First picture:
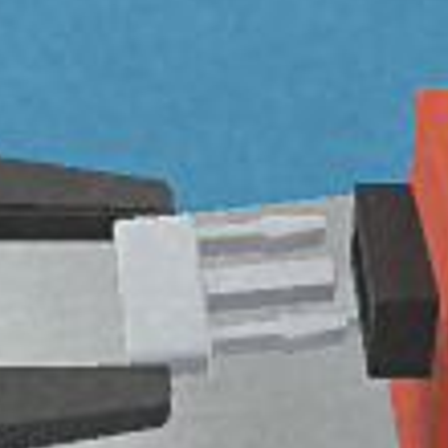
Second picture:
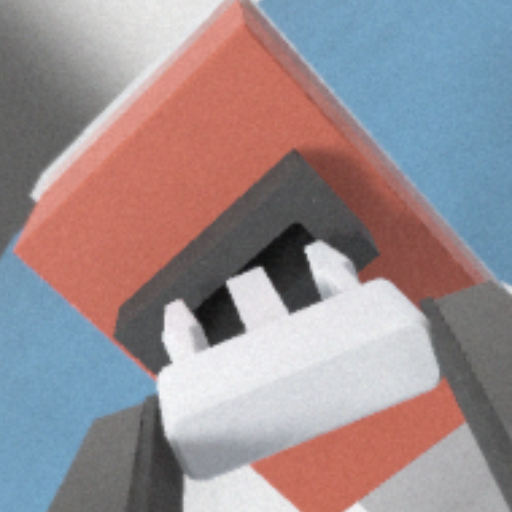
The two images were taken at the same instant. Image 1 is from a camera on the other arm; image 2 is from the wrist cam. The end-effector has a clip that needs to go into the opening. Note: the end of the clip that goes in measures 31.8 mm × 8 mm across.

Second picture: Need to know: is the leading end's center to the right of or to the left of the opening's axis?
Right

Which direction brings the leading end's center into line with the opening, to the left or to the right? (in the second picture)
Left

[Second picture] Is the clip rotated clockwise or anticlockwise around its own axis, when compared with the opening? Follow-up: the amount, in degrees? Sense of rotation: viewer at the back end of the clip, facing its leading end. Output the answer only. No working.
22° clockwise

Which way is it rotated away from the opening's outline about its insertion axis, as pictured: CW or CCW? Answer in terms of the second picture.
CW

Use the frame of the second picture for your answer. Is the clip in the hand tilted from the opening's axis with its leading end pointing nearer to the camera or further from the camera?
Further

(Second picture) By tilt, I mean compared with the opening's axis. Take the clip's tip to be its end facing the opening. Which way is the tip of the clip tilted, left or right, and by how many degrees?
Left, 6 degrees
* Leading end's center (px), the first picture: x=333, y=279
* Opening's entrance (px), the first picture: x=361, y=277
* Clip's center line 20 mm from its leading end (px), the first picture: x=242, y=287
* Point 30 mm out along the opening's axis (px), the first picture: x=226, y=278
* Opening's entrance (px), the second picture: x=244, y=296
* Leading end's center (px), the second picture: x=251, y=293
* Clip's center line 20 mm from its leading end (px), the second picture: x=271, y=333
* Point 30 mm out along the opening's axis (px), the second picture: x=252, y=374
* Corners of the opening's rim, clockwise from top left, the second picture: x=161, y=338, x=297, y=218, x=330, y=253, x=194, y=369
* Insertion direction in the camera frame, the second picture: [0.00, -0.45, 0.89]
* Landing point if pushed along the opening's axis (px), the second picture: x=249, y=279
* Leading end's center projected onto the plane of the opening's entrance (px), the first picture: x=363, y=279
